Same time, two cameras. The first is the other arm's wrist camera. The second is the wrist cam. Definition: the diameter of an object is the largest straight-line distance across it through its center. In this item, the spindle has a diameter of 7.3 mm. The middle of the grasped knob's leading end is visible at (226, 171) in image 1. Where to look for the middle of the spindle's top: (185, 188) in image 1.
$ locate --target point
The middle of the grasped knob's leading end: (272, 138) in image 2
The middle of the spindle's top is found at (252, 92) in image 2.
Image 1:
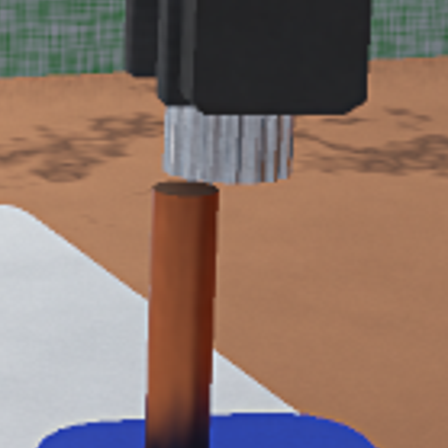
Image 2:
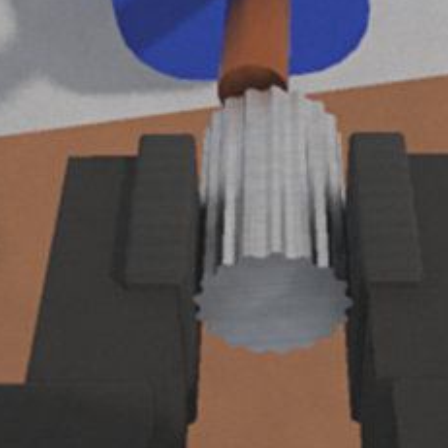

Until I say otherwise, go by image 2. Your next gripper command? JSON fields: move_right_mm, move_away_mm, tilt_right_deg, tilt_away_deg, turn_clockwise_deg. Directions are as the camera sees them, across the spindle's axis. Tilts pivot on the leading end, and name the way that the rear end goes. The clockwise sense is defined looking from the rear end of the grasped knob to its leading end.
{"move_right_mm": -2.2, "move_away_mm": -4.9, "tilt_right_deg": -2, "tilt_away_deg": -1, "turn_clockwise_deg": 0}
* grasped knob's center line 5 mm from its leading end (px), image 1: (228, 126)
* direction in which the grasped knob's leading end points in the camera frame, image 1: [-0.02, 0.98, 0.20]
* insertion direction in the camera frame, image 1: [0.00, 0.97, 0.23]
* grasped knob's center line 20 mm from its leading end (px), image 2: (272, 291)
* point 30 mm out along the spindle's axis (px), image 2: (236, 331)
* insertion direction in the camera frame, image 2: [0.01, -0.62, 0.78]
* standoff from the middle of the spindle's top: 1.3 mm
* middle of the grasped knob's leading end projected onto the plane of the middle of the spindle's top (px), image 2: (272, 129)
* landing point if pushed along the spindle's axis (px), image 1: (226, 183)

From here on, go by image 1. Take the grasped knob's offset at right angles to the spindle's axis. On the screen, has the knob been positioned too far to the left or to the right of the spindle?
It has been positioned too far to the right.

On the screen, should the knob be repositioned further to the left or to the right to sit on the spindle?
It should be repositioned further to the left.
